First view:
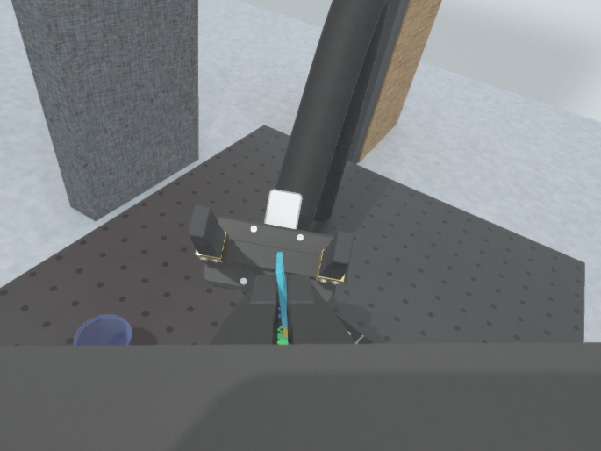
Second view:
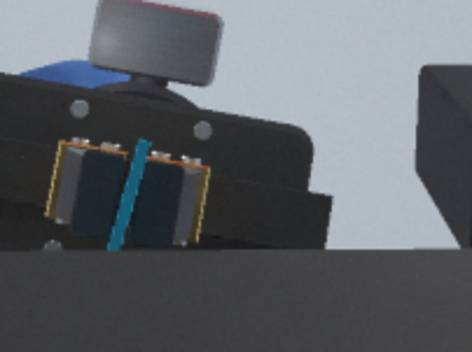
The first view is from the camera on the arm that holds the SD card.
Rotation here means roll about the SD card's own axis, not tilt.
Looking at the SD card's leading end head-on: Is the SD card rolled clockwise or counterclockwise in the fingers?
Clockwise
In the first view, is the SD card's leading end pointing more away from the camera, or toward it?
Away
